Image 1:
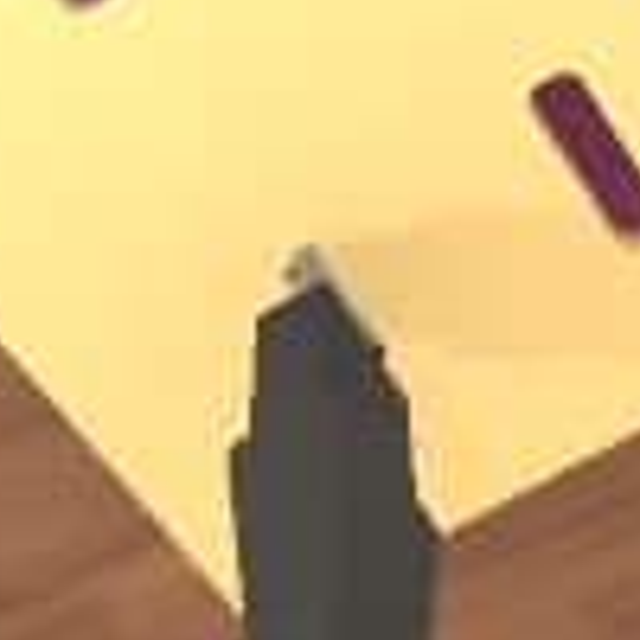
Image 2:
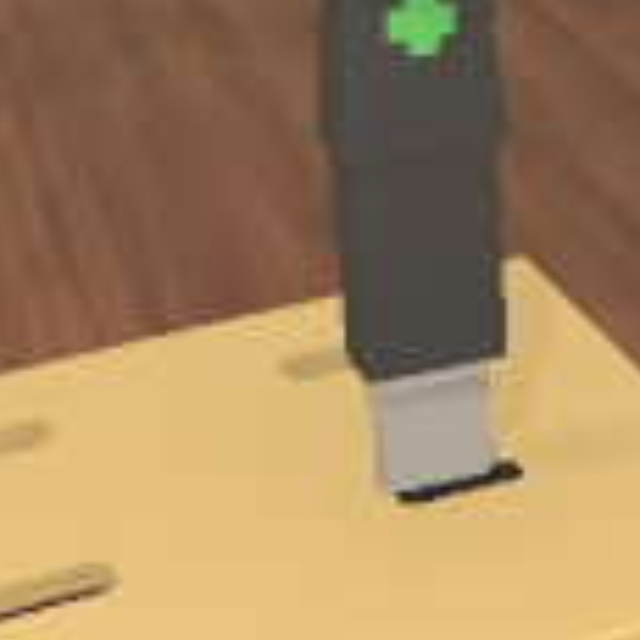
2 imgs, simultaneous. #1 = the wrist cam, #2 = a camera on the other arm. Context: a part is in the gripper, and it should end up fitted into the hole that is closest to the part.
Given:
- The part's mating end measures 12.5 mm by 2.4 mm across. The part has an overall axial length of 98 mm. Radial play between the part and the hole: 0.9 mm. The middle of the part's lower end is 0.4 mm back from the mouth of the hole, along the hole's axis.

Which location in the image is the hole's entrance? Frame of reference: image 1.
(336, 314)
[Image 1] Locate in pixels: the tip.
(332, 295)
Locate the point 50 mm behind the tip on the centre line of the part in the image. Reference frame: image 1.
(336, 568)
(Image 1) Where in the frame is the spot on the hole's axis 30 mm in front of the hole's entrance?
(316, 476)
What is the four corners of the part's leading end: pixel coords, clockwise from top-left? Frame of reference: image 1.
(291, 253), (310, 242), (372, 335), (353, 345)
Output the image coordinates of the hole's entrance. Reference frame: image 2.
(459, 482)
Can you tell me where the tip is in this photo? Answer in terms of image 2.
(436, 478)
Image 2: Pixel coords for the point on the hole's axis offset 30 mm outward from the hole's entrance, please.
(451, 233)
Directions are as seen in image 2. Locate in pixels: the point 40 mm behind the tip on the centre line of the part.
(411, 127)
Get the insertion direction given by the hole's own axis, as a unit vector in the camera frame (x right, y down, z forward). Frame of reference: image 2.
[-0.02, 0.78, 0.63]
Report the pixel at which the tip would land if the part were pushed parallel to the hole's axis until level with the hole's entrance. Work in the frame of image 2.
(436, 481)
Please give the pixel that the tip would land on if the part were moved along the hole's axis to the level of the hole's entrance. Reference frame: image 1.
(332, 293)
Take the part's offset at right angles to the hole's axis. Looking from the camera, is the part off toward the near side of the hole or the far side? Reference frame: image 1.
Near side
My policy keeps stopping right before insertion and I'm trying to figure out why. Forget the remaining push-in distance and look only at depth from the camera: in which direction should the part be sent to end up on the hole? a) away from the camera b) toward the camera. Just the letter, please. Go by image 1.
a
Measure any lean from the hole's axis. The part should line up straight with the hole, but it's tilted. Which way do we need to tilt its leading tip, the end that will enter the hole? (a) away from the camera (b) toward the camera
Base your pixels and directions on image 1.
b
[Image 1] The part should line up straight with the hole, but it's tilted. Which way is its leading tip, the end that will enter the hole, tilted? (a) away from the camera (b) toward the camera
a
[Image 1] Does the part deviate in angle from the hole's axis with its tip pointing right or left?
left
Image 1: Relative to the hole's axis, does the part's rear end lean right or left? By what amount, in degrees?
right, 3°
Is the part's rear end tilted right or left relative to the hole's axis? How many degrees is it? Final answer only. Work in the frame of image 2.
left, 2°
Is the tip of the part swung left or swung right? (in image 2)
It's swung right.
